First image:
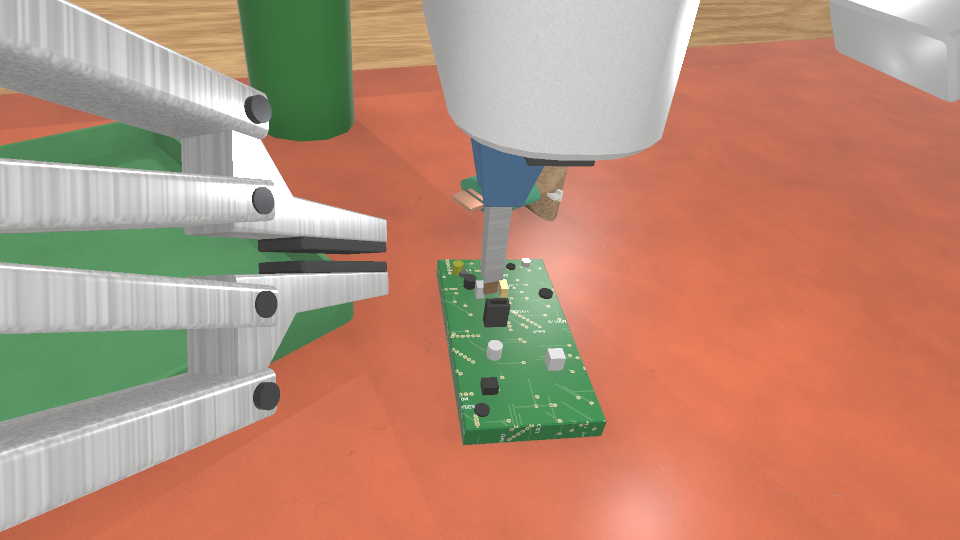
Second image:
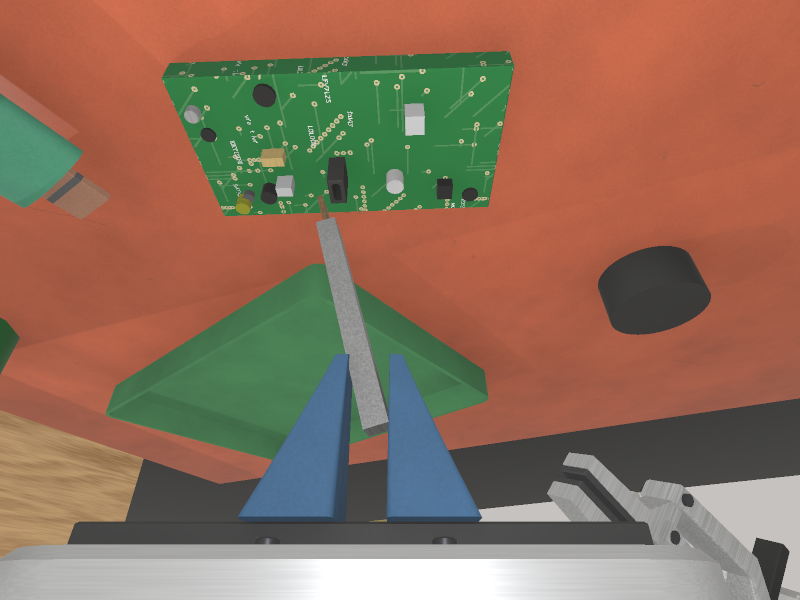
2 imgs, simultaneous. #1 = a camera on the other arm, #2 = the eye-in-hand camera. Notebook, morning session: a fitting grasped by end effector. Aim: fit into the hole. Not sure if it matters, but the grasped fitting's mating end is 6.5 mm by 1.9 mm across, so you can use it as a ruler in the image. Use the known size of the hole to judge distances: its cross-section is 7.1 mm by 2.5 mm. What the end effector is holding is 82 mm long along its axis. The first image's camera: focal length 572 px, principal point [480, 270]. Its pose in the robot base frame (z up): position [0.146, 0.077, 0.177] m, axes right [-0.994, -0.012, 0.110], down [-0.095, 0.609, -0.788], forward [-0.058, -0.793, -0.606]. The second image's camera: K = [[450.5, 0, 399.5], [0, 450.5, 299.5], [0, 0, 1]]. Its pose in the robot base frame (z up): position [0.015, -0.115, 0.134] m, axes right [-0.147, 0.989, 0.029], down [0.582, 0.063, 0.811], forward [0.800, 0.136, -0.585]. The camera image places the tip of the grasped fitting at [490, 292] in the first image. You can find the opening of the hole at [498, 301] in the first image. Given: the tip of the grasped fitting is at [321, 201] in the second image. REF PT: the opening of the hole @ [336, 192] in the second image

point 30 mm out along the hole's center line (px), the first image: [507, 247]
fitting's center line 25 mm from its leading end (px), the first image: [493, 257]
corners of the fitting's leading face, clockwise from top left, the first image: [482, 291], [496, 289], [497, 292], [483, 295]
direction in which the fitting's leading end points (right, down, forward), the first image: [-0.04, 0.62, 0.79]
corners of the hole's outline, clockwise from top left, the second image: [331, 184], [339, 184], [341, 200], [334, 200]
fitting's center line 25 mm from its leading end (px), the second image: [335, 257]
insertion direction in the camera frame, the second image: [-0.03, -0.81, 0.58]
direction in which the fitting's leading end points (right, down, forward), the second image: [-0.26, -0.84, 0.48]
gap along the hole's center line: 0.001 m
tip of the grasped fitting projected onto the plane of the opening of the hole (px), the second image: [322, 199]
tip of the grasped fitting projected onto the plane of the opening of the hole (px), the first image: [489, 293]
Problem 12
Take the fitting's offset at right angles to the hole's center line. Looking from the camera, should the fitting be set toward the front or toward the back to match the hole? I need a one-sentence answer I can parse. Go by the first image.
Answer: It should be set toward the front.
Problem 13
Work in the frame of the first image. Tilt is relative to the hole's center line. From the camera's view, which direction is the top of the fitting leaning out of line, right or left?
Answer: Left
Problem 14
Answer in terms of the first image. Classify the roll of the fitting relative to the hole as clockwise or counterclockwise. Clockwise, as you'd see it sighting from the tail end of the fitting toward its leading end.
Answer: counterclockwise
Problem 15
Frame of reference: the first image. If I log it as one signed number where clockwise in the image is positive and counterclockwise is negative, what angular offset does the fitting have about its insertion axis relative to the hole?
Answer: -7°
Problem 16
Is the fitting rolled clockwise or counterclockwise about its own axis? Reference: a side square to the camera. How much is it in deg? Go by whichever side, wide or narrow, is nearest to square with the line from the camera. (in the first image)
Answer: 19° counterclockwise
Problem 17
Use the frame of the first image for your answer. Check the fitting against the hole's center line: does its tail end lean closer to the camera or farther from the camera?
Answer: closer
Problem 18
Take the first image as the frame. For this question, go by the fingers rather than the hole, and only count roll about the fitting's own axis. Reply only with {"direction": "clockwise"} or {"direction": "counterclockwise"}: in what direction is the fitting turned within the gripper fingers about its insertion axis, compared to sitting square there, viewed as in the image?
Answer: {"direction": "counterclockwise"}
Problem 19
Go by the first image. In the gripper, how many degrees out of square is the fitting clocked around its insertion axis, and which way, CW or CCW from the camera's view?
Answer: 7° CCW
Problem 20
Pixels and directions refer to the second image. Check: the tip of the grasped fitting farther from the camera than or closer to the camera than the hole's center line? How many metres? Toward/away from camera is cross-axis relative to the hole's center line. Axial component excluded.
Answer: 0.004 m farther
